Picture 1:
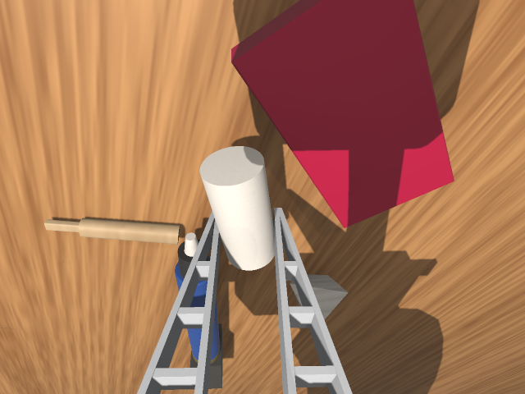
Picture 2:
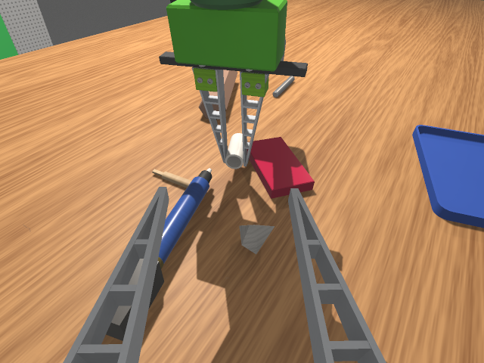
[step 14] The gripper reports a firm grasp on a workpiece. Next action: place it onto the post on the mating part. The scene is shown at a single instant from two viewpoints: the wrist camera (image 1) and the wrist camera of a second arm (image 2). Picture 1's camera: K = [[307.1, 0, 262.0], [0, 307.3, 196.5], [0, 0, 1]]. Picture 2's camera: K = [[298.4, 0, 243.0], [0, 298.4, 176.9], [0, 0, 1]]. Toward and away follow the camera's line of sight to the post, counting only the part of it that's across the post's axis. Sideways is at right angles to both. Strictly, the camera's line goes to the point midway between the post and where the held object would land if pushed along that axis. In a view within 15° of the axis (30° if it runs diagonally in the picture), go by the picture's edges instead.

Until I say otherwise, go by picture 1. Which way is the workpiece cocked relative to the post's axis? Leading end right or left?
Right
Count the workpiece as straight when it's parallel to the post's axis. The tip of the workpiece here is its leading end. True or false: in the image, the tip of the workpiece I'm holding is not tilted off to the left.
True
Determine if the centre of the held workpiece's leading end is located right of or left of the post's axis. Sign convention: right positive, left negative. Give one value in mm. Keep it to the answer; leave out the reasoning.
21
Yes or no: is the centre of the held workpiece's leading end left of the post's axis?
No
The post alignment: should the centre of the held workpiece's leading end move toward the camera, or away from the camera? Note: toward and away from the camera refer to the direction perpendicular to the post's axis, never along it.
Away
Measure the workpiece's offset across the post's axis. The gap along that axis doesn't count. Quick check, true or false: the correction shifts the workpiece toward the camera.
False
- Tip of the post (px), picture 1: [190, 236]
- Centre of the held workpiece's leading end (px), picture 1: [251, 249]
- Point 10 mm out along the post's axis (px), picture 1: [187, 217]
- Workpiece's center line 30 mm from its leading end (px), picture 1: [235, 180]
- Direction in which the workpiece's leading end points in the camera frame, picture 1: [0.12, 0.73, 0.68]
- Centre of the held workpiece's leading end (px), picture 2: [234, 161]
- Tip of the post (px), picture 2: [209, 169]
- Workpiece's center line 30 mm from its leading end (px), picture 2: [238, 143]
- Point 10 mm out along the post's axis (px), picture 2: [213, 163]
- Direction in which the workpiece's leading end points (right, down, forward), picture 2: [-0.12, 0.64, -0.76]
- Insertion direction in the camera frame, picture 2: [-0.30, 0.62, -0.73]
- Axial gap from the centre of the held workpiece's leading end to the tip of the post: 6 mm
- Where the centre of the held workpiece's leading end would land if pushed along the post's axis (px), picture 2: [231, 165]
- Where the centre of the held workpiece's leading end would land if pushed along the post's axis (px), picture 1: [250, 259]
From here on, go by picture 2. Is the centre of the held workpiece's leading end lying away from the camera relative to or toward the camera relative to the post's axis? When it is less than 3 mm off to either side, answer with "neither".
Toward
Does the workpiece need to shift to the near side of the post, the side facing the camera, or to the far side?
far
